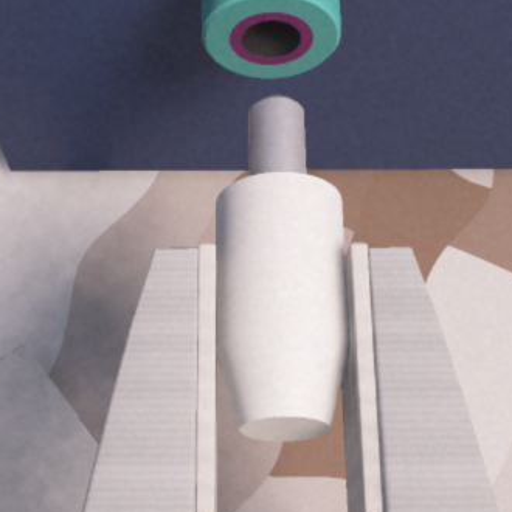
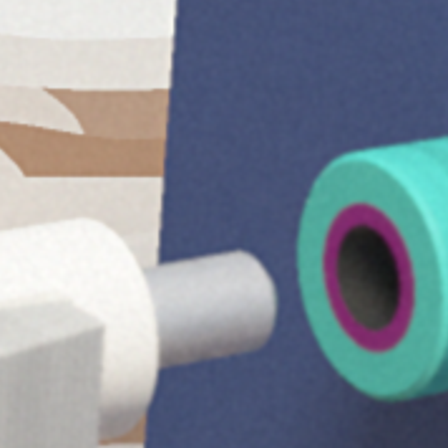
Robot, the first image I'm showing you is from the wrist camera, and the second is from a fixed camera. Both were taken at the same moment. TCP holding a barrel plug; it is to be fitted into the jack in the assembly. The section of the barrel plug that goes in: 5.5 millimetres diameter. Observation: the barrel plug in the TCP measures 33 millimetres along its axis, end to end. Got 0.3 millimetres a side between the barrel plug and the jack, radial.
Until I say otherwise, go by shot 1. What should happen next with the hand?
It's lined up and straight, so slide it straight in.
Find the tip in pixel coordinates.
(275, 106)
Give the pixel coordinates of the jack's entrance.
(271, 39)
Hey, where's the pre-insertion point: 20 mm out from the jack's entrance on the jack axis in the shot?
(275, 212)
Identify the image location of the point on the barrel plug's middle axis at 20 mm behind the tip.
(280, 291)
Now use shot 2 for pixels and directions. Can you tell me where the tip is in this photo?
(256, 299)
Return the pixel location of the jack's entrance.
(368, 277)
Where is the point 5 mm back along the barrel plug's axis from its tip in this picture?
(183, 312)
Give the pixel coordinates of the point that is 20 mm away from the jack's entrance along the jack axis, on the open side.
(78, 330)
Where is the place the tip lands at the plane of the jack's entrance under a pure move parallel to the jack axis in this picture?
(371, 278)
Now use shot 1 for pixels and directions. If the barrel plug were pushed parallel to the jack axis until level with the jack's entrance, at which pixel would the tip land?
(274, 38)
